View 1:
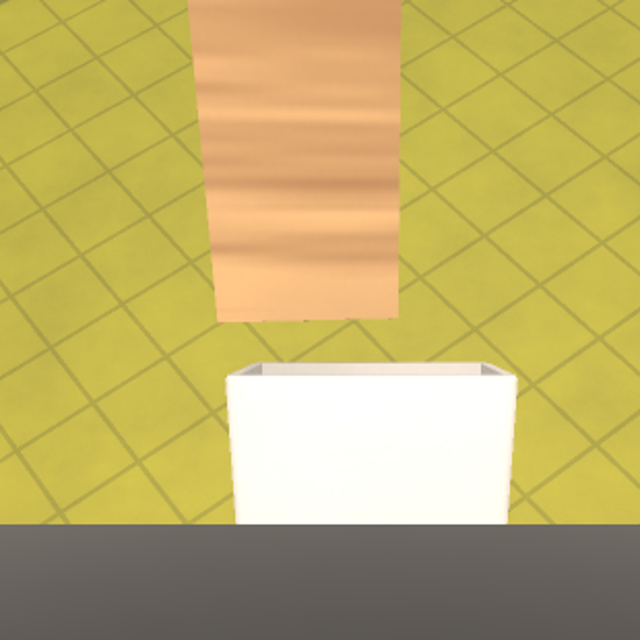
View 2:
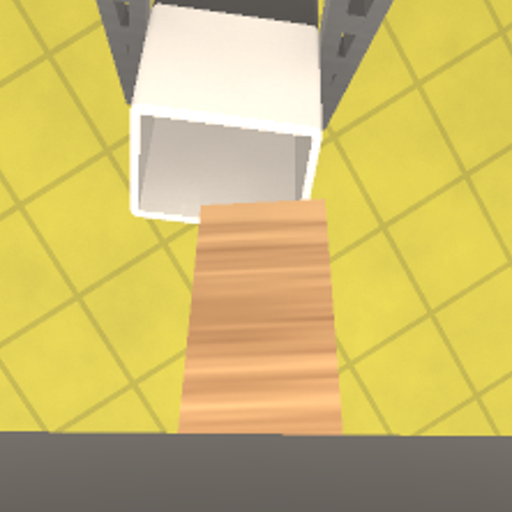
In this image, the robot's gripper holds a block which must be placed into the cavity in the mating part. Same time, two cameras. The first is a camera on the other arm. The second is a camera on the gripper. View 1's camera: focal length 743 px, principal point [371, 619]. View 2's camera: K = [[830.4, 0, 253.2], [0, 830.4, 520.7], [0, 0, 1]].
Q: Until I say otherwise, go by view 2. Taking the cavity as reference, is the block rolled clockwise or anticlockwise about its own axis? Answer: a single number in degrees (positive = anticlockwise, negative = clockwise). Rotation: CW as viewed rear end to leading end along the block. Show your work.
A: Across its leading end, its midline runs from [204, 233] to [324, 227]
Matched to the cavity, that would run from [203, 223] to [323, 237]
So it's rolled about 11° anticlockwise
Answer: 11
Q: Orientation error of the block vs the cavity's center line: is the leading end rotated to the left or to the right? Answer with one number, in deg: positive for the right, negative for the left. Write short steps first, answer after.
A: Leading end at [264, 230]
50 mm back along its center line: [262, 414]
If it were straight, that would be at [257, 432]
The difference has a component of 3.3 px to the right
At about 6.58 px/mm, that's 3.3 / 6.58 = 0.5 mm
Its rear end leans asin(0.5 / 50) = 1° that way, so its leading end points to the left
Answer: -1
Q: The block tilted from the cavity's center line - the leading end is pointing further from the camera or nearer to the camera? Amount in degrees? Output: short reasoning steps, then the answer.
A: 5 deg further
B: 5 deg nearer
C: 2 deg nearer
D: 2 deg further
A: If it were straight, the block would be seen about 36° from end-on
It's seen about 31° from end-on
Its rear end leans 36 - 31 = 5° nearer to the camera, so its leading end points further from the camera
Answer: A
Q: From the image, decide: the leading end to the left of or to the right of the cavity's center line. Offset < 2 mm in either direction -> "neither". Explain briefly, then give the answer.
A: Leading end at [264, 230], cavity at [222, 175]
Gap along the axis ≈ 6.1 mm
Pushed straight in, it lands at [264, 210]
Its miss has a component of 44.9 px to the right
Scale that way ≈ 5.3 px/mm
Offset = 44.9 / 5.3 = 8.5 mm
Answer: Right
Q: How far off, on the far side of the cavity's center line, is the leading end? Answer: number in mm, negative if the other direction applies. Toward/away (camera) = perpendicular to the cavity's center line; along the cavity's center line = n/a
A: 6.7
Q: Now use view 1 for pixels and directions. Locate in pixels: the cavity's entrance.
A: [371, 368]
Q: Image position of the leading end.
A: [304, 316]
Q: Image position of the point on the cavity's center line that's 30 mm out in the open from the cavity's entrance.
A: [371, 87]
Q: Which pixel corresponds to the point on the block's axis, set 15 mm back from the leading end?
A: [299, 185]
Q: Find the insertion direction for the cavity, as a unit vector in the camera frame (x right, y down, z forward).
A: [0.00, 0.92, 0.39]
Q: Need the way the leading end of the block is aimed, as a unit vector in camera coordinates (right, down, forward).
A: [0.01, 0.89, 0.46]
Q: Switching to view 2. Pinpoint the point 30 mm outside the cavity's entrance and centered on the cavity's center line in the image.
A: [212, 281]
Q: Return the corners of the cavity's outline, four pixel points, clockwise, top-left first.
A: [139, 114], [313, 136], [295, 230], [138, 210]
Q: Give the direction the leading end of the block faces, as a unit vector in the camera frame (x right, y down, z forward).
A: [0.01, -0.77, 0.63]
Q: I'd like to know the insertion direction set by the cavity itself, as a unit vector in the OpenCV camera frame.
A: [0.03, -0.82, 0.57]
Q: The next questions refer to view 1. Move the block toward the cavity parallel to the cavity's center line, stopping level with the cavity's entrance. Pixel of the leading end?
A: [306, 365]
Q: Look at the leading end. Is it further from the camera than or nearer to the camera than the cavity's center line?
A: Further
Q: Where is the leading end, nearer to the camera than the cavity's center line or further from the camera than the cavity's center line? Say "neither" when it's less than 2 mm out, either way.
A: Further
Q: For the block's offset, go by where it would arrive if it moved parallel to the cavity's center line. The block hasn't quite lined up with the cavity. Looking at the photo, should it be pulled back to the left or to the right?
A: It should be pulled back to the right.
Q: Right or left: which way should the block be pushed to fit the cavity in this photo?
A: It should be pushed to the right.
